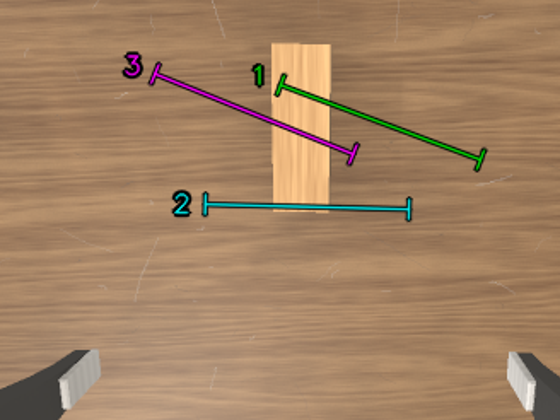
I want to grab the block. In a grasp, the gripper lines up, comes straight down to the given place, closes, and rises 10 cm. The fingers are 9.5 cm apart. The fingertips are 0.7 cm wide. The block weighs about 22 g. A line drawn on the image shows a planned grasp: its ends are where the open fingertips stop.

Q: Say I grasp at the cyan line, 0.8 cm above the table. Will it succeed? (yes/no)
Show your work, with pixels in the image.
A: Open fingertips: (205, 204) and (408, 209)
Way in: clear.
The fingers overlap it by 1.3 cm from their tips.
Width at the pads: 2.3 cm
Once gripped, the pads press on it head-on.
Weight: about 22 g
Center of mass: (303, 129), 3.5 cm horizontally from the middle of where it's gripped
The pads can hold that.
Answer: yes
